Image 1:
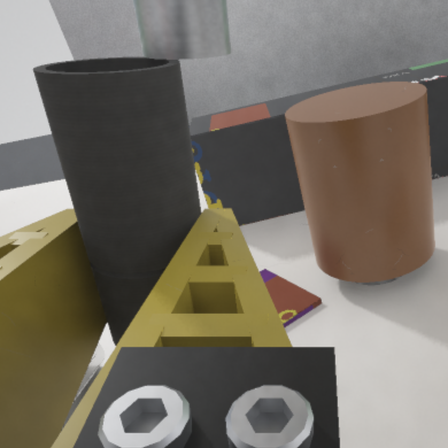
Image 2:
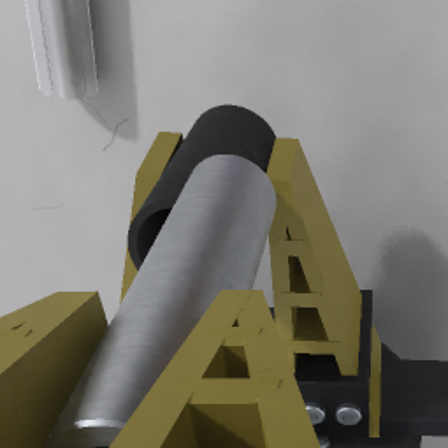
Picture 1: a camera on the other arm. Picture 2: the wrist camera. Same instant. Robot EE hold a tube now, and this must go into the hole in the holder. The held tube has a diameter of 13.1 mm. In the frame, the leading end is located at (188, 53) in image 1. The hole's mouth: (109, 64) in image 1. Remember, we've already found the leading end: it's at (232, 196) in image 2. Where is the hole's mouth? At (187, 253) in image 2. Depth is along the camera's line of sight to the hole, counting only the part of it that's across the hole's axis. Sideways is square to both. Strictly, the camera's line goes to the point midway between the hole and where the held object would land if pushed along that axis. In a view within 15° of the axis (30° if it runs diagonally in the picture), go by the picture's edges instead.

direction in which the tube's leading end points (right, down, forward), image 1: [0.01, 0.85, 0.53]
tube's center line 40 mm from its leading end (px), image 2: (166, 358)
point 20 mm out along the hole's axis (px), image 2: (154, 323)
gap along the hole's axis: 0.3 mm
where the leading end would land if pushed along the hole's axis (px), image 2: (233, 196)
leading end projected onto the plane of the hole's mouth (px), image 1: (188, 55)
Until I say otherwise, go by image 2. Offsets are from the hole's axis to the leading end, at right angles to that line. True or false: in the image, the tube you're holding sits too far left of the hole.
False
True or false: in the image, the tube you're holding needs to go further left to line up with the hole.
True
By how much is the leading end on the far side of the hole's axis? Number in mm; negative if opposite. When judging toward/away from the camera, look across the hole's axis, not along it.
-12.7
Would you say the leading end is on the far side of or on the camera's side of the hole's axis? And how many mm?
camera's side, 12.7 mm
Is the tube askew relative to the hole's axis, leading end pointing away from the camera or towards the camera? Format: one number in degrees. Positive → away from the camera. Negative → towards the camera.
-0.8
